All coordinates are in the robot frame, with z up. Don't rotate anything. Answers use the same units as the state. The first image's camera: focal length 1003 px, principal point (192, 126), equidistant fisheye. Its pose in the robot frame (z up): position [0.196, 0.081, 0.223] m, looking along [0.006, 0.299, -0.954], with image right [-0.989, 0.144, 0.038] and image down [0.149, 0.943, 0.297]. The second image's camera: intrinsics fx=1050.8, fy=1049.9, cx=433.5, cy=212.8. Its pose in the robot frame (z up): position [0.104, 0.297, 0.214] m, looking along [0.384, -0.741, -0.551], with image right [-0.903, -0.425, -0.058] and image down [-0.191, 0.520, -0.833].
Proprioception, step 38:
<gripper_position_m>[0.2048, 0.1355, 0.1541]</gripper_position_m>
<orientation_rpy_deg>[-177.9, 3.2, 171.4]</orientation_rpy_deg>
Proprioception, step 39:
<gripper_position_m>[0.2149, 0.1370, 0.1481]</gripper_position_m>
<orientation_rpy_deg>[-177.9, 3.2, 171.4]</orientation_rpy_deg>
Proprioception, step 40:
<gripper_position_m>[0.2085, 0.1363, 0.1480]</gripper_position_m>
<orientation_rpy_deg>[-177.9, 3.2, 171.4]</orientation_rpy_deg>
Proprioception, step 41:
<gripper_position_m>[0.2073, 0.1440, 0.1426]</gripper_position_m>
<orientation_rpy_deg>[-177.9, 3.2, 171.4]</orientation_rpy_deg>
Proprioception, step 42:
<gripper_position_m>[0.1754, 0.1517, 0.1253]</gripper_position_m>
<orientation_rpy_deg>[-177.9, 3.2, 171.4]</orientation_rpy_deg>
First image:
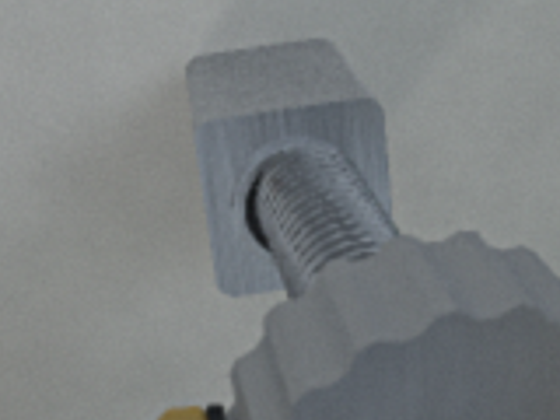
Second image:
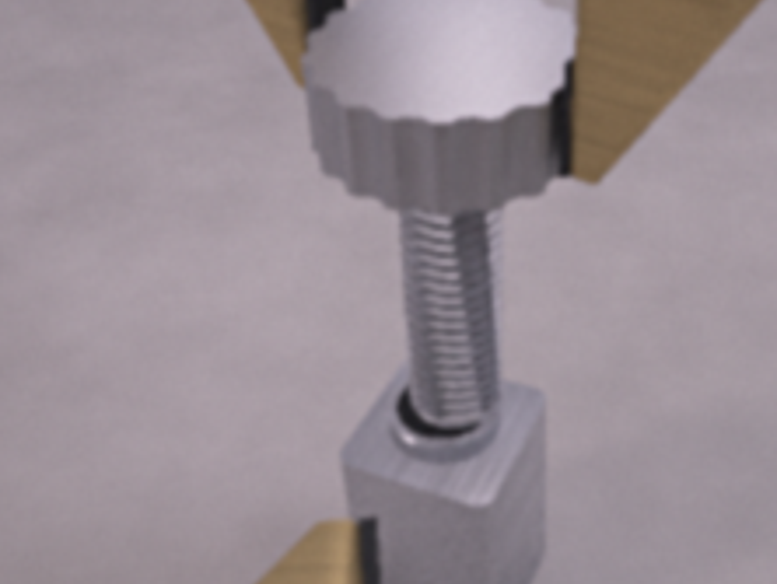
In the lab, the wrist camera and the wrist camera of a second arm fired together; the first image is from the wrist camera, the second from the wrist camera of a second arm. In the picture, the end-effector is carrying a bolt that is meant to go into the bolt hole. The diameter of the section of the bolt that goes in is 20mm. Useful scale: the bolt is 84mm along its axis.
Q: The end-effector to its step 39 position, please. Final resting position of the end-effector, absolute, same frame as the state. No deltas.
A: [0.2149, 0.1370, 0.1481]

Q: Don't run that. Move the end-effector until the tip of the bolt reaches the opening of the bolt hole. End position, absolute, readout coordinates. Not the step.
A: [0.1772, 0.1545, 0.1246]
